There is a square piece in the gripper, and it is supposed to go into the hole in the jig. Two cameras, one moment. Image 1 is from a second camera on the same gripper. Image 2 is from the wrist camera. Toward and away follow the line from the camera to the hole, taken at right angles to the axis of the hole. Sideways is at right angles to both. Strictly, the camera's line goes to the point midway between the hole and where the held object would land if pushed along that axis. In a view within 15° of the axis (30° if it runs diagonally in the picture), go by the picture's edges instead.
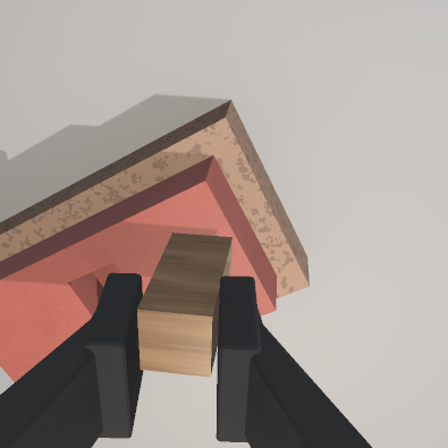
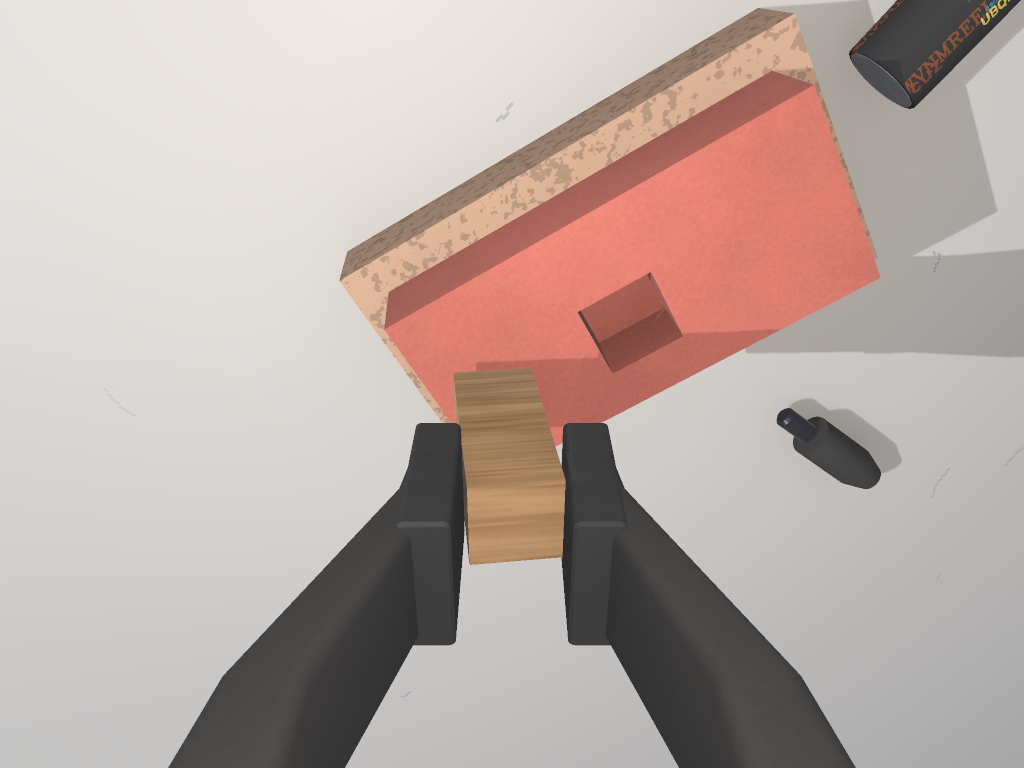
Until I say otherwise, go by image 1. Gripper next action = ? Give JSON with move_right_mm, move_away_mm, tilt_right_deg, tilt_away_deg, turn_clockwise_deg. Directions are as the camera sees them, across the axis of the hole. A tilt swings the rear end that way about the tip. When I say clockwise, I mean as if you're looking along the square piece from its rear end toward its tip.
{"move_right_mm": -21.2, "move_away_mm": 23.4, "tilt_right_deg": 2, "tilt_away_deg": 1, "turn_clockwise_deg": -29}

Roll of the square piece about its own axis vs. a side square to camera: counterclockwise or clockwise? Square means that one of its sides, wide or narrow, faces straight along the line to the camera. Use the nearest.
counterclockwise
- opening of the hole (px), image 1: [105, 294]
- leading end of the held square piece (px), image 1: [201, 262]
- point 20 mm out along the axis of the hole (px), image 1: [86, 335]
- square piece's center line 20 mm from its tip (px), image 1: [188, 300]
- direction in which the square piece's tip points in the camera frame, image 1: [0.16, -0.54, 0.83]
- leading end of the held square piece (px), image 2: [493, 404]
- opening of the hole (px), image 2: [631, 324]
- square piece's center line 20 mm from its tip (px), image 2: [504, 461]
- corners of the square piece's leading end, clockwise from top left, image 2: [453, 372], [531, 368], [530, 434], [455, 439]
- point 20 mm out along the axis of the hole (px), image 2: [656, 370]
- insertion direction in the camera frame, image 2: [-0.09, -0.47, 0.88]
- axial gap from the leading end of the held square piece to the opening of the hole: 4 mm
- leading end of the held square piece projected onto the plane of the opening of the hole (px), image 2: [491, 395]
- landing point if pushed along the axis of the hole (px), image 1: [203, 255]
